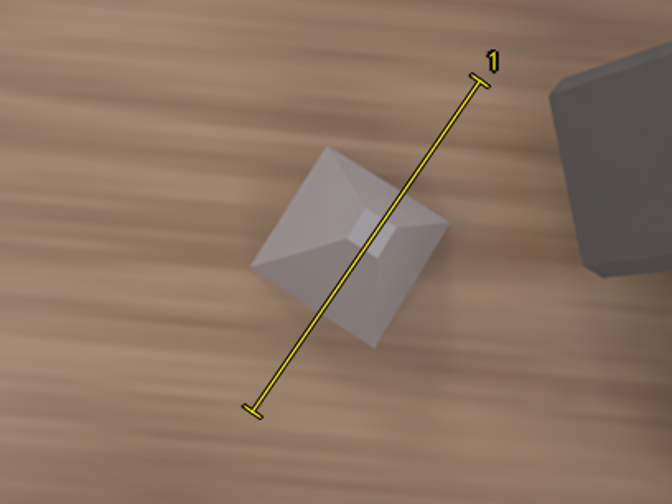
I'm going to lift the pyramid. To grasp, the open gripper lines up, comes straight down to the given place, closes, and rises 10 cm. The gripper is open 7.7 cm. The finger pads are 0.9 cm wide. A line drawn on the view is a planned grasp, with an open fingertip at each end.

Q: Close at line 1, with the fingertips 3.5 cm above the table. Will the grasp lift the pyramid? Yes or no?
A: Yes
